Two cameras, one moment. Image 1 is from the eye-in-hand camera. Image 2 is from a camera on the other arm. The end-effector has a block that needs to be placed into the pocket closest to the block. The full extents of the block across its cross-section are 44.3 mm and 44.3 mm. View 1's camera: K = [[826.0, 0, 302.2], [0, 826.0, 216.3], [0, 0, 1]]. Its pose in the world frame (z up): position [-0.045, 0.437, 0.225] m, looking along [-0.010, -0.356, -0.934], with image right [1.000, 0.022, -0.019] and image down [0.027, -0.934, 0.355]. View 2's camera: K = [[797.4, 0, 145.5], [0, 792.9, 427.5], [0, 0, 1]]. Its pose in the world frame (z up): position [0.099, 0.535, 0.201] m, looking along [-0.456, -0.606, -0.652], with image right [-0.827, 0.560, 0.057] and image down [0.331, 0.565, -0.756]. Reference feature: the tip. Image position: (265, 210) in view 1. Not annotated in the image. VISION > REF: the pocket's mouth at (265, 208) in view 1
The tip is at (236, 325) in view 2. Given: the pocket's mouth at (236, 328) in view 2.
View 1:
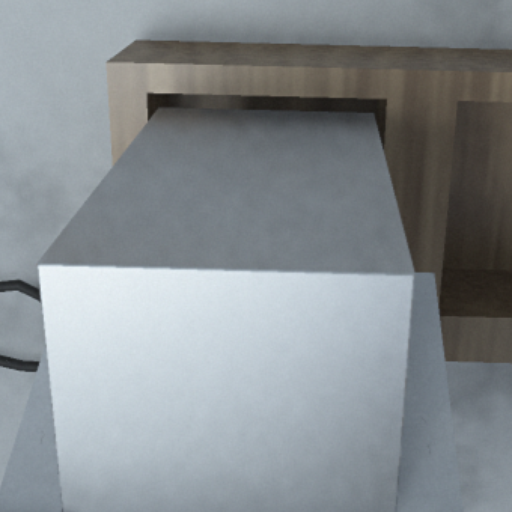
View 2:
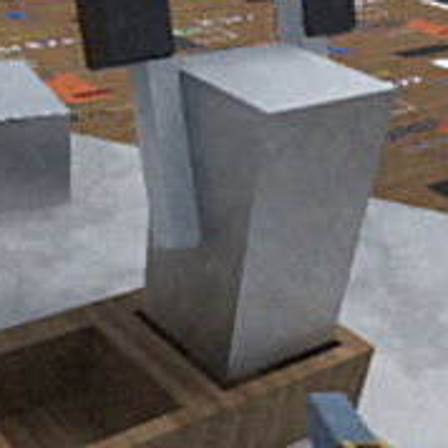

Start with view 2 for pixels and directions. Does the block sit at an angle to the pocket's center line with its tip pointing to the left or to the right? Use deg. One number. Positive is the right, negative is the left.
0
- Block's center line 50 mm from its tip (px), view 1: (246, 319)
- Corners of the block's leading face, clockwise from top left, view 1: (159, 107), (373, 112), (363, 305), (167, 299)
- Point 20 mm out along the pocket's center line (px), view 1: (259, 244)
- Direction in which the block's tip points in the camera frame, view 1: [0.02, -0.36, 0.93]
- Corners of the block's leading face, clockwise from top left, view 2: (142, 311), (245, 278), (333, 340), (225, 382)
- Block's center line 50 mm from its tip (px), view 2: (259, 179)
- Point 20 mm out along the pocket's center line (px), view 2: (244, 274)
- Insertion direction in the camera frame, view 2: [-0.06, 0.76, 0.65]
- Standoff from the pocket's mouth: 1.0 mm
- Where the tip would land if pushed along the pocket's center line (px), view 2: (236, 328)
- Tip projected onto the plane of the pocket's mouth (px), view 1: (265, 208)
